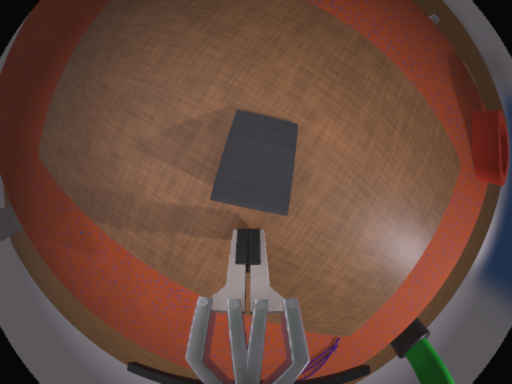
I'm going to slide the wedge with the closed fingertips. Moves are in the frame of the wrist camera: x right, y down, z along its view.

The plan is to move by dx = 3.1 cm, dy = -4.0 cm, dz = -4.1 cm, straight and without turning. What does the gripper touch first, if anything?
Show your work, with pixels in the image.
Path of the gripper's tip: (248, 235) to (318, 163)
Height above the table: 0.5 cm to 3.8 cm
After 2.2 cm, a finger hits the wedge at (279, 209).
Answer: The wedge

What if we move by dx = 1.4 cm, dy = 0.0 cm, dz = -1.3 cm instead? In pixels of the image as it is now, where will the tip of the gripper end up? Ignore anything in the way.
(271, 240)
